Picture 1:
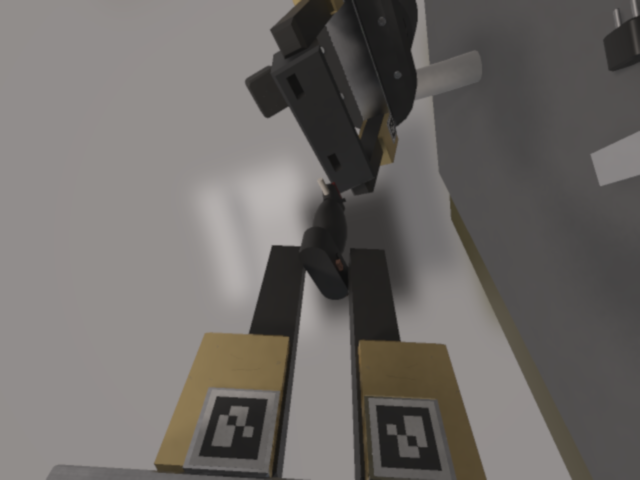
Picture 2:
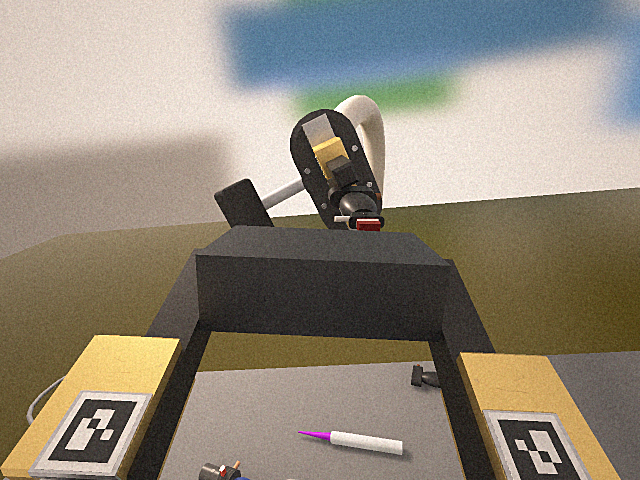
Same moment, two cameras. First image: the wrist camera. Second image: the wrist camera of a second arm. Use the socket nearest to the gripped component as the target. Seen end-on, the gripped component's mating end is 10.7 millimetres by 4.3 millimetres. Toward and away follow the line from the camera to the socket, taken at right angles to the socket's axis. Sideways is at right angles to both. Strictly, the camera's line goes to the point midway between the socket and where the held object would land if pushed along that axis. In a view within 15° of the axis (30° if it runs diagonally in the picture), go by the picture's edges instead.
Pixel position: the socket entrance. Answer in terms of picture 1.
[335, 162]
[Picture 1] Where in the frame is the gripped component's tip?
[334, 191]
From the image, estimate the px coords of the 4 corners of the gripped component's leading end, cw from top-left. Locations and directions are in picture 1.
[327, 184], [334, 181], [342, 197], [335, 200]
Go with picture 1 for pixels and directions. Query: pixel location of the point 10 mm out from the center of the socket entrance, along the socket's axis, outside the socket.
[337, 171]
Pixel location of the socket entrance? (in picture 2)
[361, 247]
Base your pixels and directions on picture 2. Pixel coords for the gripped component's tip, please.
[369, 228]
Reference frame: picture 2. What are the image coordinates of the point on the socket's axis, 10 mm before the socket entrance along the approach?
[359, 241]
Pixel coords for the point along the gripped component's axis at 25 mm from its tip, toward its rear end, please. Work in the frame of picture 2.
[360, 211]
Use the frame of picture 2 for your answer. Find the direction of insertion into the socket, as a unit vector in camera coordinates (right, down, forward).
[-0.02, 0.25, -0.97]
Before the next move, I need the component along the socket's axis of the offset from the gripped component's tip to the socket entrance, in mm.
18
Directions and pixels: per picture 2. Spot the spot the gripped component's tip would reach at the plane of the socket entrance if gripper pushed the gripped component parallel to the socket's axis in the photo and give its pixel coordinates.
[375, 236]
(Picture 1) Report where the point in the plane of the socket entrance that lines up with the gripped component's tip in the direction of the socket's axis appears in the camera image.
[331, 174]
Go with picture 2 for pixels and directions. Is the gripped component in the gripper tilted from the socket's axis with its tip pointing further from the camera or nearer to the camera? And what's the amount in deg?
10° further
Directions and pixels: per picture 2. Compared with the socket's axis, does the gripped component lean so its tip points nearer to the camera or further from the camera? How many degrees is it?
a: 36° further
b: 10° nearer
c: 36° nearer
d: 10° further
d
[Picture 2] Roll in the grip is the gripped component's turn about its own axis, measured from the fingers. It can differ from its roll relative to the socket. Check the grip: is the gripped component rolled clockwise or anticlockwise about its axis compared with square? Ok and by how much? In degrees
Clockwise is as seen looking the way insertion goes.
26° anticlockwise
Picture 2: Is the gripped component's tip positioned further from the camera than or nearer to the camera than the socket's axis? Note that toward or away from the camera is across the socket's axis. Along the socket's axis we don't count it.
Nearer
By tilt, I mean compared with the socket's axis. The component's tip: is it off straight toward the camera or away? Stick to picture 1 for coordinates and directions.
Away, by 3°.
